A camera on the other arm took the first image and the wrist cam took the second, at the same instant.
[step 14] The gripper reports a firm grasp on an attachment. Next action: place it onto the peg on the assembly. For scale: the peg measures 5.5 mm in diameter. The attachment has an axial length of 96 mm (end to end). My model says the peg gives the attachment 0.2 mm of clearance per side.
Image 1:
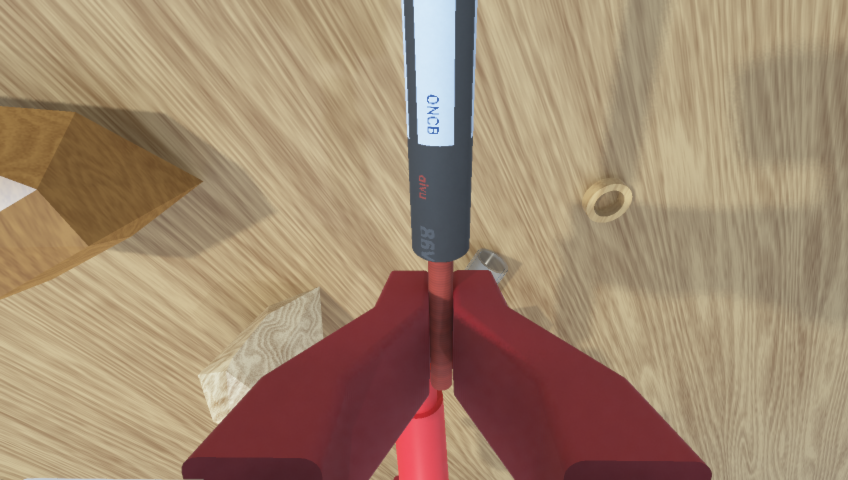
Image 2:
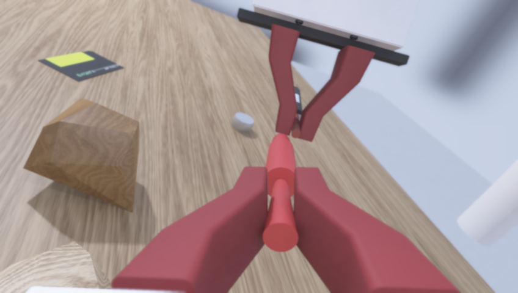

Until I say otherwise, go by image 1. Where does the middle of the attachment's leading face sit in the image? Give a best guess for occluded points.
(414, 361)
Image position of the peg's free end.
(441, 382)
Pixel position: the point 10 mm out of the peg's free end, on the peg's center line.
(441, 407)
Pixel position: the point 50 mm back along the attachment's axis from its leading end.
(423, 472)
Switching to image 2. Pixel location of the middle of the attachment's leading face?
(281, 142)
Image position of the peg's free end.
(295, 134)
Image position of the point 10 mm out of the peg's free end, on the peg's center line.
(296, 139)
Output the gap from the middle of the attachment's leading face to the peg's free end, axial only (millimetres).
0 mm
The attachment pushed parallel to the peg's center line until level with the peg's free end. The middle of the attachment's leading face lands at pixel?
(281, 141)
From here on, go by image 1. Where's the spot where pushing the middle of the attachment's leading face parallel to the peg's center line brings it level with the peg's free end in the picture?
(414, 360)
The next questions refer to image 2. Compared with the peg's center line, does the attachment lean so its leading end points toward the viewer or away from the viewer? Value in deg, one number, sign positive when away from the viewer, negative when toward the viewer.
1
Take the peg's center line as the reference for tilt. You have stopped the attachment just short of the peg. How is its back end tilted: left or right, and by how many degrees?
Right, 2°
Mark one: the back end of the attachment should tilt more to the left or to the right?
left
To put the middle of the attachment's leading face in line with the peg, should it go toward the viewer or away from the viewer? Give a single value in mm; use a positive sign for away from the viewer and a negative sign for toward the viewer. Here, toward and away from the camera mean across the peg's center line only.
-5
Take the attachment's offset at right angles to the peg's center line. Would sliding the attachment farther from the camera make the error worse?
Yes
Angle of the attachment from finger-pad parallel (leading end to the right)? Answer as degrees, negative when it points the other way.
0
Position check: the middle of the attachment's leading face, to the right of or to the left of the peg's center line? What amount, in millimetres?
Left, 9 mm
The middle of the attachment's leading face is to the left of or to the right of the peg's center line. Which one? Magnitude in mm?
Left, 9 mm
